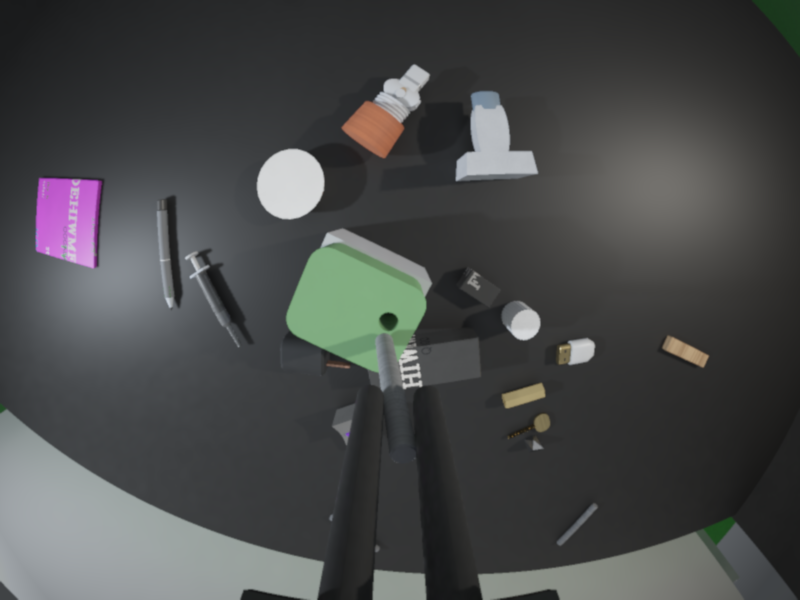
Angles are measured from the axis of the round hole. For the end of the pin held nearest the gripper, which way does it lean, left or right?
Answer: right

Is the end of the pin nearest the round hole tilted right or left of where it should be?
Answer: left

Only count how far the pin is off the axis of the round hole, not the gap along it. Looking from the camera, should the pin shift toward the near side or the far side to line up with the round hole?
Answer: Near side

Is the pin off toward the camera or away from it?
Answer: away

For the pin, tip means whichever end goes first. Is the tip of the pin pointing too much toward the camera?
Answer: Yes

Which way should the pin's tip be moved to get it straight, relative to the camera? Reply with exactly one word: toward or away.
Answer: away

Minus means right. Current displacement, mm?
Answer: 1 mm
